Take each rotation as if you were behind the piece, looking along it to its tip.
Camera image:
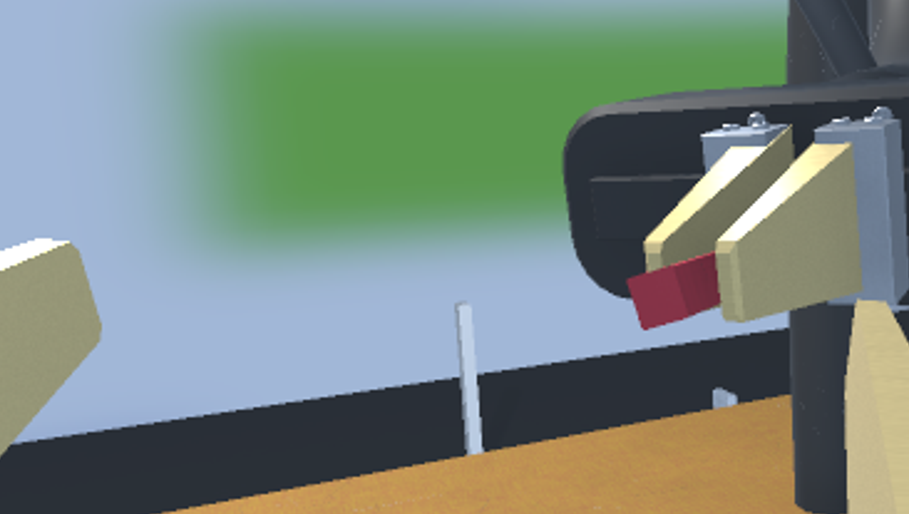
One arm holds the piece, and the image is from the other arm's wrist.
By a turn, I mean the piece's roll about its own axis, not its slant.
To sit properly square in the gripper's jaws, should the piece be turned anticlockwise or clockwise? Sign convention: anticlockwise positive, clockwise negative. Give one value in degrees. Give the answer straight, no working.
15

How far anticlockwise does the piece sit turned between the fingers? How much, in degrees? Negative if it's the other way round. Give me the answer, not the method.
-15
